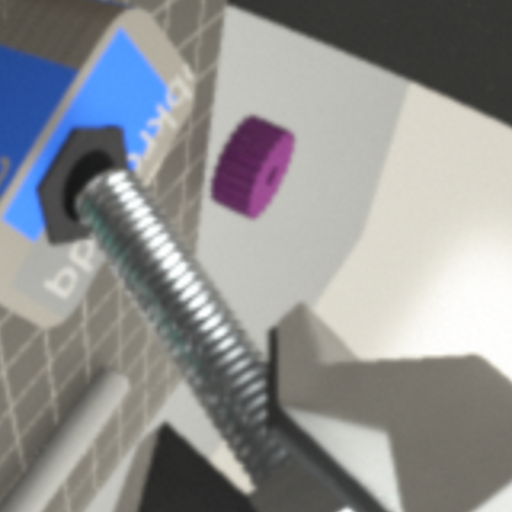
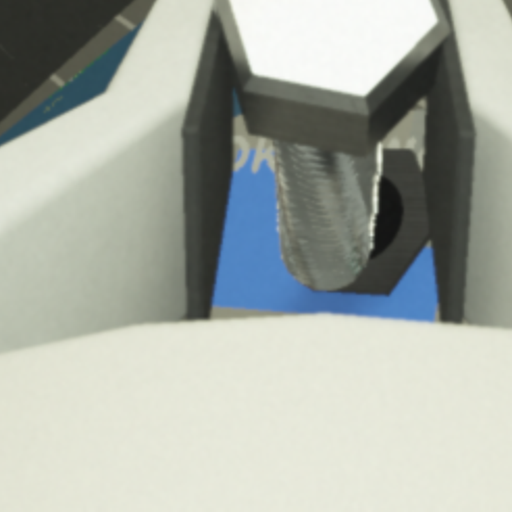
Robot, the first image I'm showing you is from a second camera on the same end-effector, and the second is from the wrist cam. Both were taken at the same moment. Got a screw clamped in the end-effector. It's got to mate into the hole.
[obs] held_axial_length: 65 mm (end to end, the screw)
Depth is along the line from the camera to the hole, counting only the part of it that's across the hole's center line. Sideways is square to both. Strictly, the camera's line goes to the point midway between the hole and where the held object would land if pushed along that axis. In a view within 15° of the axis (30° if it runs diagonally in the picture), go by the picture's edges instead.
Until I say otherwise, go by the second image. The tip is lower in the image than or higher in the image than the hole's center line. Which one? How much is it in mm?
lower, 6.2 mm
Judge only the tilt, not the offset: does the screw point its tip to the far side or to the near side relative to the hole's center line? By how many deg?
far side, 22 deg
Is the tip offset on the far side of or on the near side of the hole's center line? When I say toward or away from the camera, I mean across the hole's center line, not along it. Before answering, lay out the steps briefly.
The second image: tip at (325, 248), hole at (360, 217)
The first image: tip at (107, 193), hole at (89, 185)
Let g be the gap along the axis, d the offset away from the second image's camera, and s the offset downward in the second image
s ≈ 6.2 mm
In the second image it looks 1.0 mm out along the axis: 0.55 g + 0.84 d - 0.03 s = 1.0
In the first image it looks 3.2 mm out along the axis: 0.79 g + 0.41 d - 0.45 s = 3.2
Solving: g = 10.4 mm, d = -5.4 mm
So: near side
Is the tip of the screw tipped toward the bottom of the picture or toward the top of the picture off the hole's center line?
down
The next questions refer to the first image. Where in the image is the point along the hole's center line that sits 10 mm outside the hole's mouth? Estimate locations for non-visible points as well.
(132, 204)
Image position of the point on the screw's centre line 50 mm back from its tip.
(278, 449)
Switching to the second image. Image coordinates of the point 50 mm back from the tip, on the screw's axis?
(328, 77)
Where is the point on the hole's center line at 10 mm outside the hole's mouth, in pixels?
(329, 190)
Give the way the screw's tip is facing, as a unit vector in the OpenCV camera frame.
[-0.03, 0.54, 0.84]
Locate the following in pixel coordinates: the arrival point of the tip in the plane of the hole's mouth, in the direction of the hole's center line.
(358, 274)
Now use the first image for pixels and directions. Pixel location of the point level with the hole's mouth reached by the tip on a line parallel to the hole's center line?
(61, 173)
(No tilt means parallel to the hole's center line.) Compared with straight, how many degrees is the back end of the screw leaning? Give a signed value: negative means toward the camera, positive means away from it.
-3°
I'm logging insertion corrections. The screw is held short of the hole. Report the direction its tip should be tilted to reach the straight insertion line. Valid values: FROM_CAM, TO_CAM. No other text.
TO_CAM
